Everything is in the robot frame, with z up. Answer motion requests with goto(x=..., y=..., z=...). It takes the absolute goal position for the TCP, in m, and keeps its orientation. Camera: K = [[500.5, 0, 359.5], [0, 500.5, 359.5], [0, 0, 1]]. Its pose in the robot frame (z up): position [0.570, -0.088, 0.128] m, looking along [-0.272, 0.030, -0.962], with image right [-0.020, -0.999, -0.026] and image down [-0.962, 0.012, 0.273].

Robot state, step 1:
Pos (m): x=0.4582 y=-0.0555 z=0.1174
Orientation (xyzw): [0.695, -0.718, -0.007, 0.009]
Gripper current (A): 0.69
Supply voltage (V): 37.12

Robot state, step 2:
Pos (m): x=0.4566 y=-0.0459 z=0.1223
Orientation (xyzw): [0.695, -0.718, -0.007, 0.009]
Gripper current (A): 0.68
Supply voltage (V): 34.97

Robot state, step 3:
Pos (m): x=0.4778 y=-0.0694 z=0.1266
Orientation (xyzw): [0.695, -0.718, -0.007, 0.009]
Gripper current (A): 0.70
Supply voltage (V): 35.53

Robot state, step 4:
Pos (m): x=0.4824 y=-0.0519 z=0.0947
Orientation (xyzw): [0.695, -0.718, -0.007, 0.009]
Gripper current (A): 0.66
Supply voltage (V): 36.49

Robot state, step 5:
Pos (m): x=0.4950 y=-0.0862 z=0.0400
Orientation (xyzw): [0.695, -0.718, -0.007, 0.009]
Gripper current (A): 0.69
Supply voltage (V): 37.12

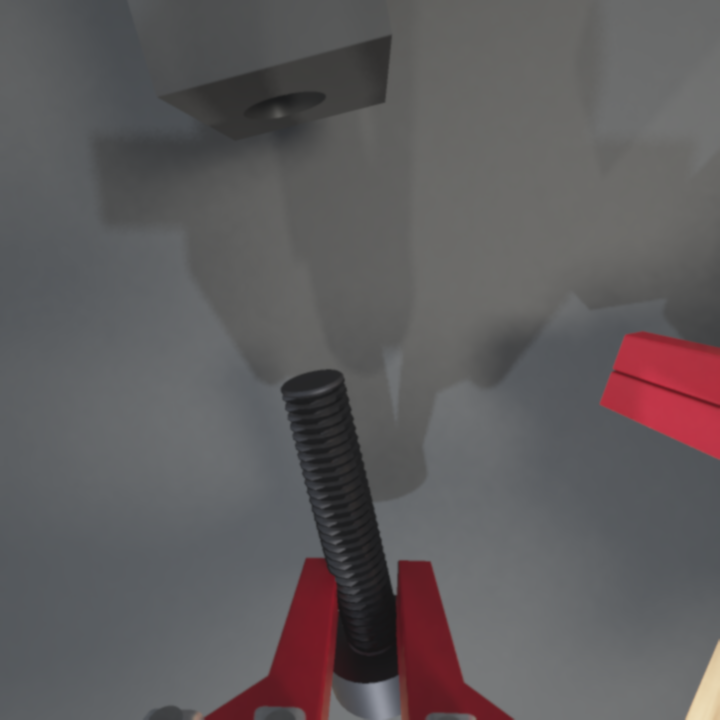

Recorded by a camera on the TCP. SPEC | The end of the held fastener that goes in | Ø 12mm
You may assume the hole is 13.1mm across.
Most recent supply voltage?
37.12 V
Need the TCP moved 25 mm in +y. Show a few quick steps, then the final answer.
Now at x=0.4950 y=-0.0862 z=0.0400
Move by x=0.0000 y=0.0250 z=0.0000
x: 0.4950 + 0.0000 = 0.4950
y: -0.0862 + 0.0250 = -0.0612
z: 0.0400 + 0.0000 = 0.0400
=> goto(x=0.4950, y=-0.0612, z=0.0400)
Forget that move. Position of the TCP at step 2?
x=0.4566 y=-0.0459 z=0.1223
